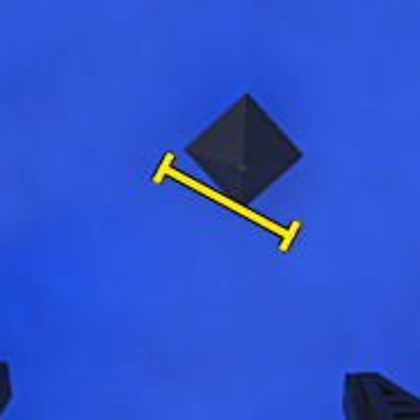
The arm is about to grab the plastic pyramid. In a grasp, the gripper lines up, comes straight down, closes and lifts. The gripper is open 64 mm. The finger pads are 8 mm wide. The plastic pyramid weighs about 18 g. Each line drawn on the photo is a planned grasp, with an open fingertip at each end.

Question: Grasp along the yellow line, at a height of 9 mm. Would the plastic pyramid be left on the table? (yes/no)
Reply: yes
